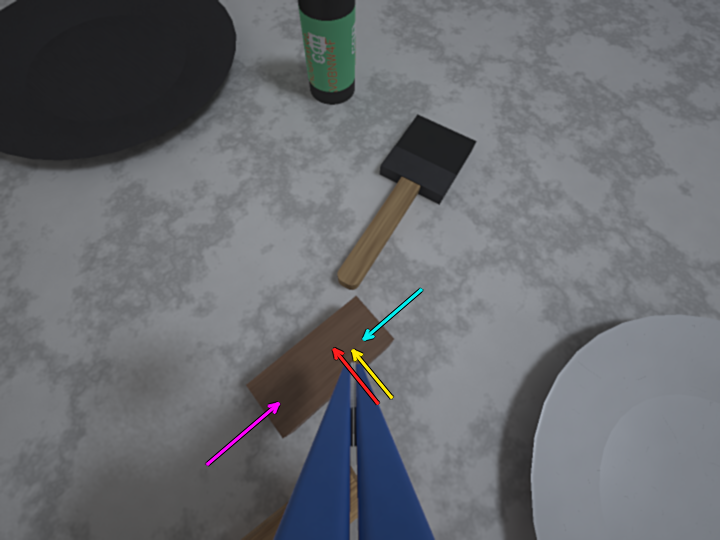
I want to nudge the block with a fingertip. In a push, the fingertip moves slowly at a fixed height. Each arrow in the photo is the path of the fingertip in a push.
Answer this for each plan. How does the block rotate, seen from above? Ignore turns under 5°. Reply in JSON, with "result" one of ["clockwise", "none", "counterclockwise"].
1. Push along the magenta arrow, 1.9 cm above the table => {"result": "none"}
